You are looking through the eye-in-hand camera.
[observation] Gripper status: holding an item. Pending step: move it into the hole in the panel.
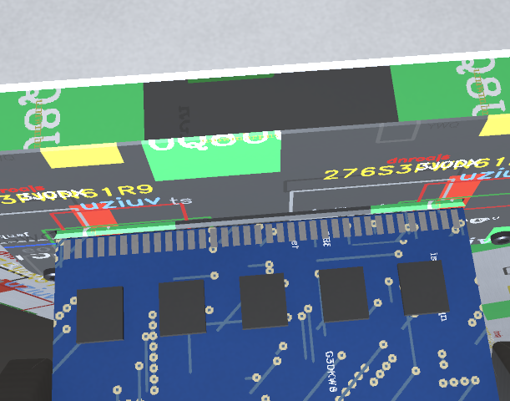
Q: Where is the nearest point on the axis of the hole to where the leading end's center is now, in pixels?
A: [263, 224]
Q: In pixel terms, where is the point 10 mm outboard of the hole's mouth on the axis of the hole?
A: [266, 270]
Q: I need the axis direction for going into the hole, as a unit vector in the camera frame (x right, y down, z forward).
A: [-0.09, -0.92, 0.37]
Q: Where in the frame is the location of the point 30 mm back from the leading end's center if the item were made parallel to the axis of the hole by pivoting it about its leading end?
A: [276, 392]
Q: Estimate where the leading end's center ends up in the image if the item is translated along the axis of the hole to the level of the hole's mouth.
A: [262, 218]
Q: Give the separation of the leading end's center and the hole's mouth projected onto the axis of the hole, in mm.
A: 1.2 mm
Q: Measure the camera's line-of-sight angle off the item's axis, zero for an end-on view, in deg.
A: 70°
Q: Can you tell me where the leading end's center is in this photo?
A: [262, 224]
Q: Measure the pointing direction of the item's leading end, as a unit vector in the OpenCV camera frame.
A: [-0.09, -0.92, 0.37]
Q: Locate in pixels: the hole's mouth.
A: [262, 218]
